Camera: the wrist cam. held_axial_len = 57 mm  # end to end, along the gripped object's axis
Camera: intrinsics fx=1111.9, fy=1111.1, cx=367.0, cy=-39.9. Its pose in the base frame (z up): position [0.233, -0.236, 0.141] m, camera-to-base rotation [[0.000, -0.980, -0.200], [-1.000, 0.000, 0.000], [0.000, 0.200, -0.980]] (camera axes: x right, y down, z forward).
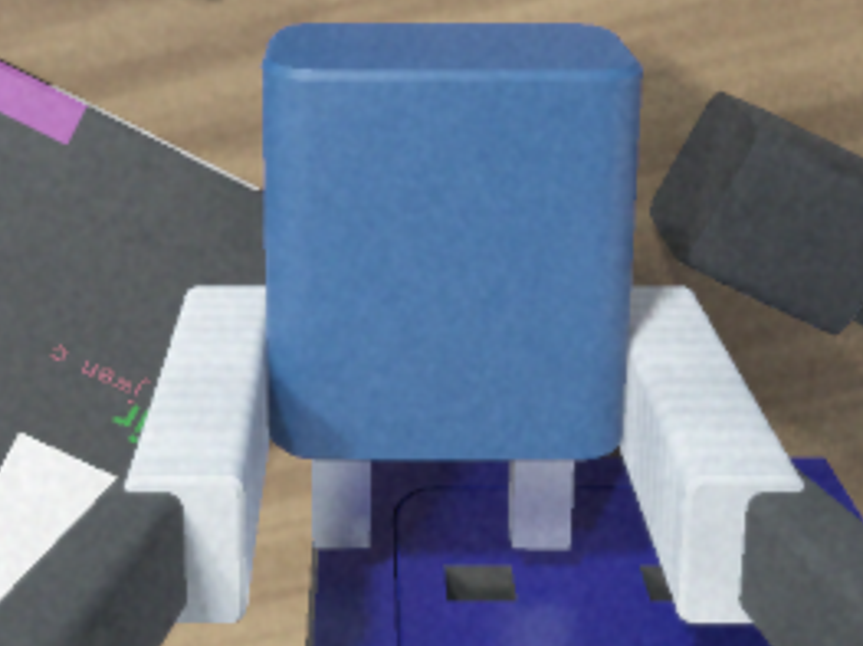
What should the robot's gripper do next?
Move the gripped object 15.5 mm to the right. Then slide it straight in.

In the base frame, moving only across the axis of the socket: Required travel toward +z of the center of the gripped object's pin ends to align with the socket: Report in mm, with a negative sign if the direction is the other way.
2.5

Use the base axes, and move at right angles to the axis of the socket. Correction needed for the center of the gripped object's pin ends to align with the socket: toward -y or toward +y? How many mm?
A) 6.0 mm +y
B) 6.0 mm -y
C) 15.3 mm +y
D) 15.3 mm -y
D

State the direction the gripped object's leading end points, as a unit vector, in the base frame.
[-1.00, 0.00, 0.00]

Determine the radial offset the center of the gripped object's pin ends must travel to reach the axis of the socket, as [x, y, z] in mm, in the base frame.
[0.0, -15.3, 2.5]

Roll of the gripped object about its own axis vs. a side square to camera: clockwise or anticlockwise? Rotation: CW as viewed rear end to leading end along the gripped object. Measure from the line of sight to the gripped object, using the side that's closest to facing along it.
anticlockwise

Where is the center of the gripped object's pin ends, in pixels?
(440, 539)

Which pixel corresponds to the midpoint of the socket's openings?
(579, 584)

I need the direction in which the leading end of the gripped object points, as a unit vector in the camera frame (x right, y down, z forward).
[0.00, 0.98, 0.20]

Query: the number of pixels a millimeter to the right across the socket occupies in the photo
9.3

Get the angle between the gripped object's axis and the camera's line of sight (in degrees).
51

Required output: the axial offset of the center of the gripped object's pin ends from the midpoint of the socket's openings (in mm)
3.6

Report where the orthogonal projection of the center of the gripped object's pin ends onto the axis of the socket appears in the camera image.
(580, 555)
